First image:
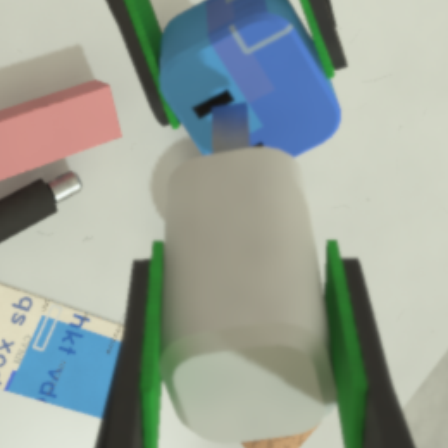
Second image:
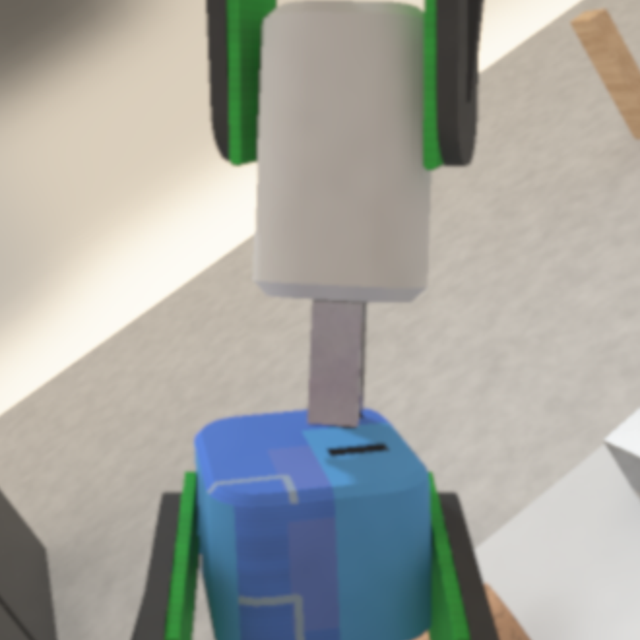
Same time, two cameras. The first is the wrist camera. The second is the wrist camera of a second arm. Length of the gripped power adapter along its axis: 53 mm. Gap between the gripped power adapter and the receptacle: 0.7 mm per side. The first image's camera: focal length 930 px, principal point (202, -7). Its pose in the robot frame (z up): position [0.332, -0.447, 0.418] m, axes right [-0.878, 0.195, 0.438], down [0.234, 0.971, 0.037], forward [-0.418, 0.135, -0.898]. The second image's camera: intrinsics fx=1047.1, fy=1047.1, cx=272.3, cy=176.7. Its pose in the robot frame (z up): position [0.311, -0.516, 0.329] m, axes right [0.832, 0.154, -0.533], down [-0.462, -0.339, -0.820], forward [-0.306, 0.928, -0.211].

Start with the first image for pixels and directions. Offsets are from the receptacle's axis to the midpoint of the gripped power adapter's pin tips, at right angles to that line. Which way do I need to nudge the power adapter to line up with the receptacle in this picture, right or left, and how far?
Left, 1 mm

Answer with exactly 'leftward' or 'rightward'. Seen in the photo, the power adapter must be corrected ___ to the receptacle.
leftward

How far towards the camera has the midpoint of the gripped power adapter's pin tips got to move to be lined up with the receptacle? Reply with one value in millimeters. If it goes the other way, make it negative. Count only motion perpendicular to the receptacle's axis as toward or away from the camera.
0

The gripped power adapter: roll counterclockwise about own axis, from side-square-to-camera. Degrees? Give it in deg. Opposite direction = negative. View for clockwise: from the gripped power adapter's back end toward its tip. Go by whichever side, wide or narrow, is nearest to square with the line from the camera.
9.4

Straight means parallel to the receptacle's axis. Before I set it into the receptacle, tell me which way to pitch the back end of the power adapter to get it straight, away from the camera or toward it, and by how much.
Toward the camera by 10.4°

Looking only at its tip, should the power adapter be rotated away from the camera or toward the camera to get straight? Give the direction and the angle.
Away from the camera, 10.4°

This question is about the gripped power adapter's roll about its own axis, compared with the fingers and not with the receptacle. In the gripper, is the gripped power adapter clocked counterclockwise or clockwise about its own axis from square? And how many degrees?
counterclockwise, 12.0°

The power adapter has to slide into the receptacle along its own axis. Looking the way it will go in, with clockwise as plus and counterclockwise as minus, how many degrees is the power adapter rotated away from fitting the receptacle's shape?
+17.3°

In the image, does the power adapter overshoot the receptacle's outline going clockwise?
Yes.

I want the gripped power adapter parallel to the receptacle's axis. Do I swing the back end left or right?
right

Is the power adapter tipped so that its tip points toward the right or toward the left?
Its tip points toward the right.
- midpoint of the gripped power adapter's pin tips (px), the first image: (237, 133)
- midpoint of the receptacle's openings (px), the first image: (230, 130)
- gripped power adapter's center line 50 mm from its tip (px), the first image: (248, 374)
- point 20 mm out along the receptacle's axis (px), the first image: (236, 191)
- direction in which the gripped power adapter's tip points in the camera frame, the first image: [0.00, -0.53, 0.85]
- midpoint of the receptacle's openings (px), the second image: (346, 432)
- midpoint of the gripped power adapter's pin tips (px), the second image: (336, 418)
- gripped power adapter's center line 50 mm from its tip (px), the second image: (350, 42)
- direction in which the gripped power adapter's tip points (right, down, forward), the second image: [-0.04, 1.00, -0.06]
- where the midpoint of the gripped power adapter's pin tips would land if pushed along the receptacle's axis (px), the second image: (337, 433)
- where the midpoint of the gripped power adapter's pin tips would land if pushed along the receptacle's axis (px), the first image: (236, 127)

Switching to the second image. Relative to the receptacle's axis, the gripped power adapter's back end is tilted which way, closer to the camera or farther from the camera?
farther

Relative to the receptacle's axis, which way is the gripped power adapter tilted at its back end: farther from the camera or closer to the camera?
farther
